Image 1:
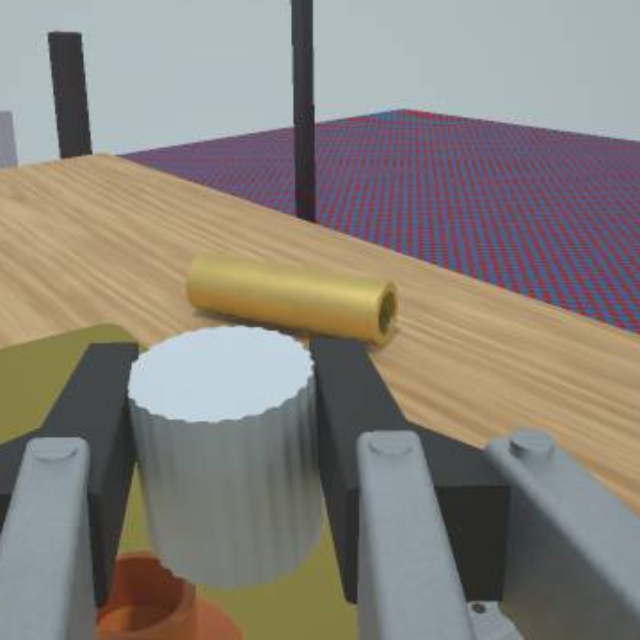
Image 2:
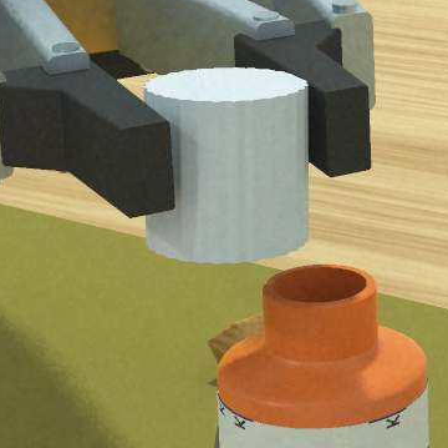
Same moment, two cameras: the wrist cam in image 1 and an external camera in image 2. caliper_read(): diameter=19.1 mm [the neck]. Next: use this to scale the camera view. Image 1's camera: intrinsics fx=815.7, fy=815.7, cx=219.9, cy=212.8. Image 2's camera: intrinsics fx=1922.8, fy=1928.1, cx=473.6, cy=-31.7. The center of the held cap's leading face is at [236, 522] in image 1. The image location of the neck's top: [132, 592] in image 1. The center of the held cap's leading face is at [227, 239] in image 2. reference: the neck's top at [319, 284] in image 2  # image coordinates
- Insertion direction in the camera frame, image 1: [0.05, 0.96, 0.27]
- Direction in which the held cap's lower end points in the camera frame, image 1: [0.10, 0.94, 0.32]
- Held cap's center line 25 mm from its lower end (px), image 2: [226, 86]
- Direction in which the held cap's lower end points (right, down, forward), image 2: [-0.01, 0.99, 0.15]
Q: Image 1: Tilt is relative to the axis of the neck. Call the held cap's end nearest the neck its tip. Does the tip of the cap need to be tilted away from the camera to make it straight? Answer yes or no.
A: no
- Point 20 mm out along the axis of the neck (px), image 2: [316, 169]
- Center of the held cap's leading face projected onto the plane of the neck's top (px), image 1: [239, 585]
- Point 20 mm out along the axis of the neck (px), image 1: [121, 475]
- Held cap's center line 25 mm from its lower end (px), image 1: [219, 371]
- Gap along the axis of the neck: 11.1 mm
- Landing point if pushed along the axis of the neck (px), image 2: [230, 304]
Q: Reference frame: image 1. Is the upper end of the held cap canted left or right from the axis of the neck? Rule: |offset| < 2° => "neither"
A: Left
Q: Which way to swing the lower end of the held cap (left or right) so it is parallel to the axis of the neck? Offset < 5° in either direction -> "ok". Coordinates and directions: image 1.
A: ok
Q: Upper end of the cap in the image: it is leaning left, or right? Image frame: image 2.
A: right
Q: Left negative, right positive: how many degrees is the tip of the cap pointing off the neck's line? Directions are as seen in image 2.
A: -2°
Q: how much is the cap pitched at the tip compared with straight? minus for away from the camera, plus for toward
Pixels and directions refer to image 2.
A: +4°
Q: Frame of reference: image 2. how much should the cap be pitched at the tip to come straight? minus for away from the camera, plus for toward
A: -4°
